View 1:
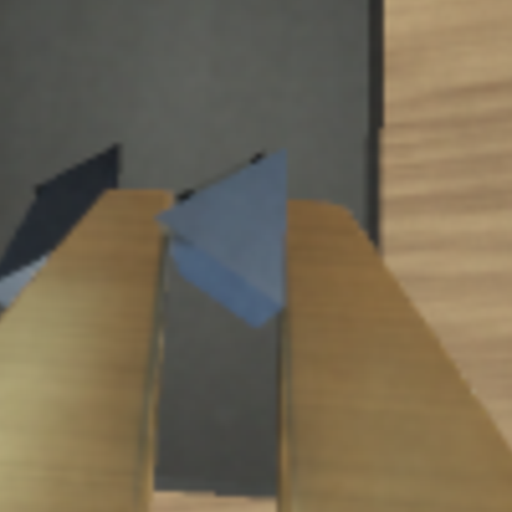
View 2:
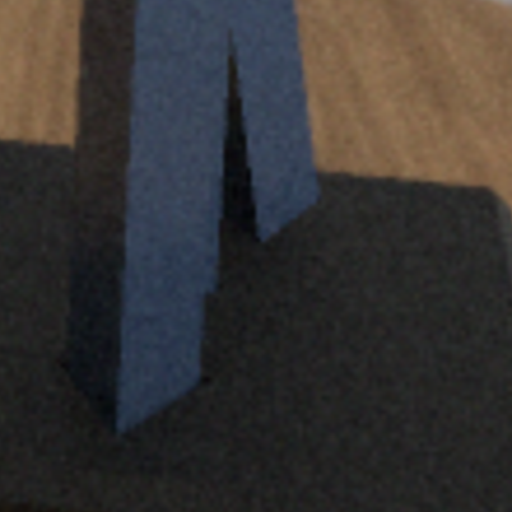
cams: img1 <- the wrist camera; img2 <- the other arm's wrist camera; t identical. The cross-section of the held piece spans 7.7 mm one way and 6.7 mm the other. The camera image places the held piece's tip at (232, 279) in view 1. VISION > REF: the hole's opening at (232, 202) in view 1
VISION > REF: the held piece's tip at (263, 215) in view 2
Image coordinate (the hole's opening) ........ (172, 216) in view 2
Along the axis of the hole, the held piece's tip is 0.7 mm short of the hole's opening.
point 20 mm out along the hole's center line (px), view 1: (241, 231)
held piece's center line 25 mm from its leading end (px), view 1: (234, 266)
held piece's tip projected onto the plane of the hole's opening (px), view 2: (262, 224)
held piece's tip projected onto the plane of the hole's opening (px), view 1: (232, 278)

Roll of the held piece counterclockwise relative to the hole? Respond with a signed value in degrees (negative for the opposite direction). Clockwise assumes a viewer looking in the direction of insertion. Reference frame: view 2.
0
